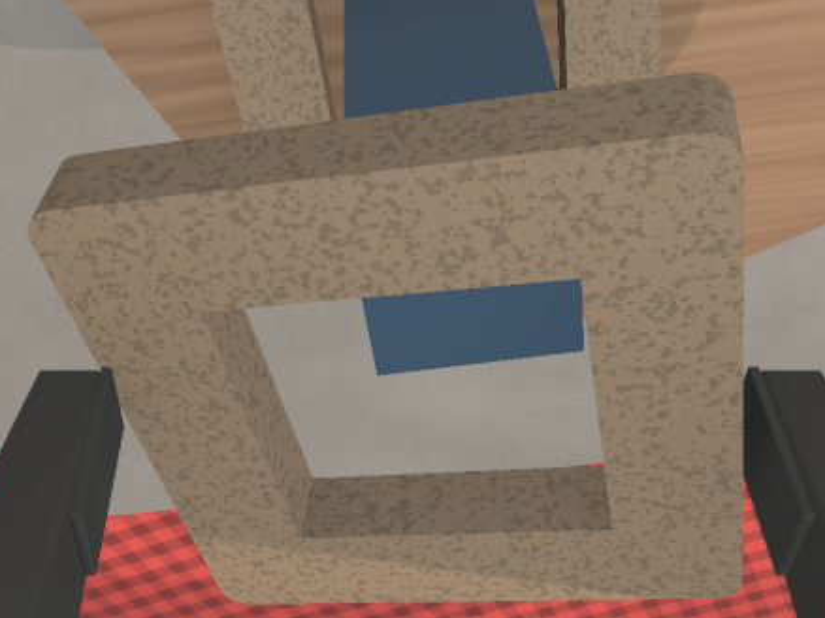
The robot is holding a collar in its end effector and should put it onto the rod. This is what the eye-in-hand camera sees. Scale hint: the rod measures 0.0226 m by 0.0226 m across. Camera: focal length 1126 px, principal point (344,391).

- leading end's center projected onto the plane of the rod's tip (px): (425,330)

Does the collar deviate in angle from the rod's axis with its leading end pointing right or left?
right

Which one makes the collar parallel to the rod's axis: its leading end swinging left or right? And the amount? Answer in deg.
left, 9°

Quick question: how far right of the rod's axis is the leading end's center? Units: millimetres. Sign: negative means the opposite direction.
-5.1

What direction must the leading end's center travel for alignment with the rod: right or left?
right

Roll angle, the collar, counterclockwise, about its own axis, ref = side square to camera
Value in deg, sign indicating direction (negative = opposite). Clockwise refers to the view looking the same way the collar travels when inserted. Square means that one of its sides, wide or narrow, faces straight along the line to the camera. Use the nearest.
16

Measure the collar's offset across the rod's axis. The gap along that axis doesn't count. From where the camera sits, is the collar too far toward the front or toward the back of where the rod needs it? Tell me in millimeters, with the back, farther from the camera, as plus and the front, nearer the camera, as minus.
+5.6 mm
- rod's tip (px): (470,284)
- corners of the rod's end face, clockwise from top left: (343,210), (579,177), (583,351), (377,375)
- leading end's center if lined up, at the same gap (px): (474,318)
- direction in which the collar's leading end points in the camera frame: [0.15, -0.72, 0.68]
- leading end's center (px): (428,364)

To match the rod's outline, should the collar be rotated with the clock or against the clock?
with

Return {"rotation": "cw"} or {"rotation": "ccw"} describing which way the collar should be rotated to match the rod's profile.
{"rotation": "cw"}
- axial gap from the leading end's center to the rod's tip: 5.3 mm
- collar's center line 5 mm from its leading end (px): (423,400)

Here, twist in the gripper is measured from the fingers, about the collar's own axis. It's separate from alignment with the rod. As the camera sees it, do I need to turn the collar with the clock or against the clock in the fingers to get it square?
with

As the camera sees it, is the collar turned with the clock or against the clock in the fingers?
against
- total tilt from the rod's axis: 9°
